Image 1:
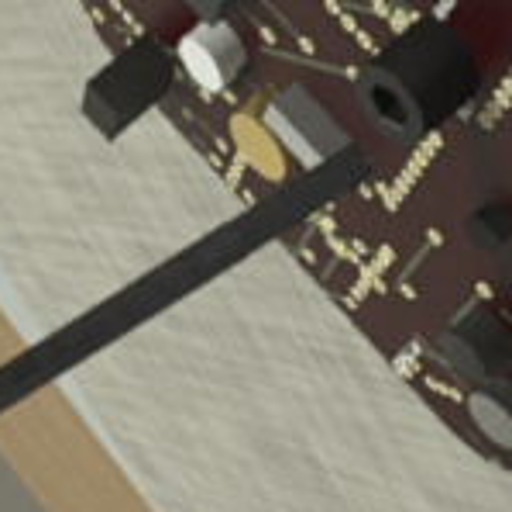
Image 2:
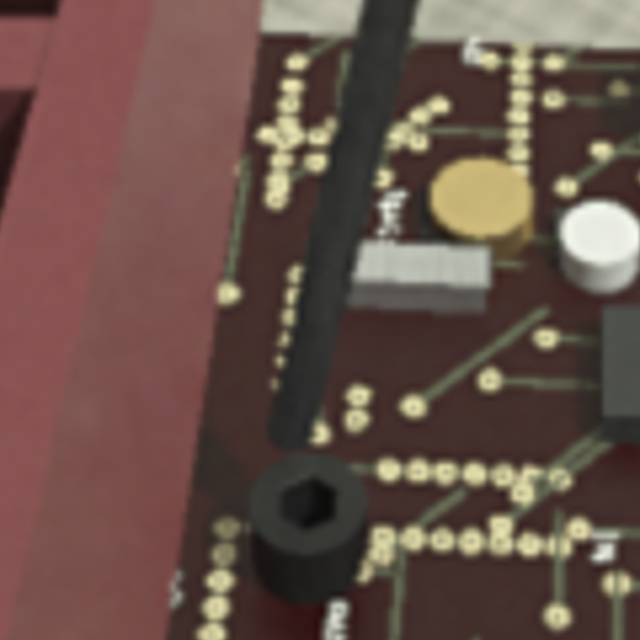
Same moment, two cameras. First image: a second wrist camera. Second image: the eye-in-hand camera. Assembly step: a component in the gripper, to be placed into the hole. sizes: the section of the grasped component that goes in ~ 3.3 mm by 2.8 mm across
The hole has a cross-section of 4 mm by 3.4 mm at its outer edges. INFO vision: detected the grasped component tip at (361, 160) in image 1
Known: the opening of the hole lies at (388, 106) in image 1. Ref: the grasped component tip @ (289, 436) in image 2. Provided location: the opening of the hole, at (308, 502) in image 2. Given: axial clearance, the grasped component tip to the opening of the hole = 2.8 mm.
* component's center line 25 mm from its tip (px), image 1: (61, 351)
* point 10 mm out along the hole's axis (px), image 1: (277, 200)
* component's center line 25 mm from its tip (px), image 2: (368, 98)
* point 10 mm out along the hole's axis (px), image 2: (306, 390)
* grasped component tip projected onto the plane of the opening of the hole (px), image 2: (289, 466)
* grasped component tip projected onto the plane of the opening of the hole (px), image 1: (391, 134)
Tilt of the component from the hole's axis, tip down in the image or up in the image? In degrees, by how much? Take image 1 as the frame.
down, 9 degrees
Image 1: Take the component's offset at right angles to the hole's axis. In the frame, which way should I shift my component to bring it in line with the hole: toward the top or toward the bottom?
top
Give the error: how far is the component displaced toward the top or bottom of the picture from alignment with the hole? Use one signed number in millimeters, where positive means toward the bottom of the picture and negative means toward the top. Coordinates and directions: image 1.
+1.8 mm
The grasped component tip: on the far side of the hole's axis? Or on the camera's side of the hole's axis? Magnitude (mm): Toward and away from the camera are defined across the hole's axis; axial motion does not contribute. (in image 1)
far side, 2.2 mm
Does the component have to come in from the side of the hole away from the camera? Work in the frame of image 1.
Yes
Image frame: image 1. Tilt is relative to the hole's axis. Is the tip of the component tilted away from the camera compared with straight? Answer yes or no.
no
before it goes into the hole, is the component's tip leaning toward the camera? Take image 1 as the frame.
yes
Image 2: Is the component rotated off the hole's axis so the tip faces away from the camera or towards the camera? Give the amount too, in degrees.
towards, 9 degrees
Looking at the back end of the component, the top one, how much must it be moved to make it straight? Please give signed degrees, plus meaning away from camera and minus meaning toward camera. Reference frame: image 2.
-9°
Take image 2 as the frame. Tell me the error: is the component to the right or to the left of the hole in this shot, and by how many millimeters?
To the left, 1.1 millimeters
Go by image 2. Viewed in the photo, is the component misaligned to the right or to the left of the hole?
Left
